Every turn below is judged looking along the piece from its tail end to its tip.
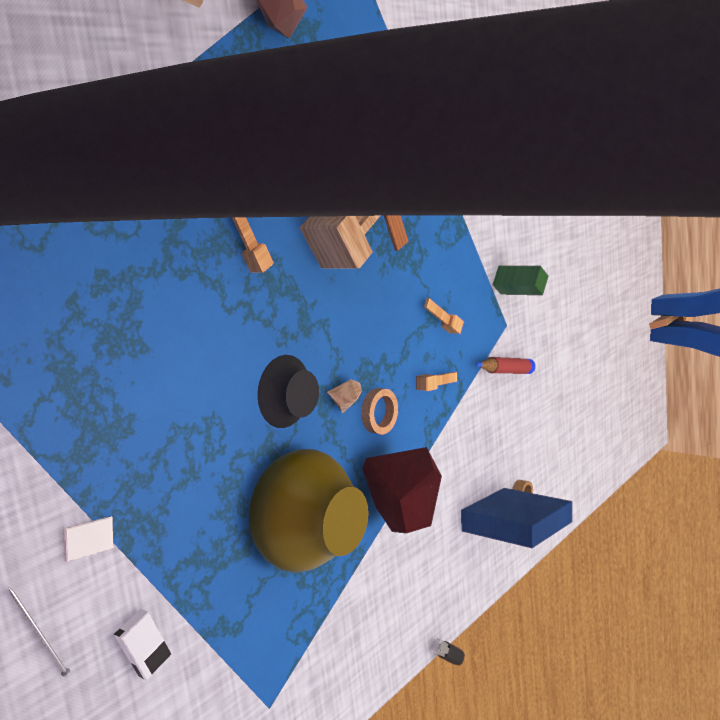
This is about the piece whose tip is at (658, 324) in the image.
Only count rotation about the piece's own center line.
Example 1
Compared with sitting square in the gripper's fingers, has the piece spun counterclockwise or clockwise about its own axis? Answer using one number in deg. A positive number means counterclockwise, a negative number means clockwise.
-18.1
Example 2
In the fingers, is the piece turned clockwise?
Yes
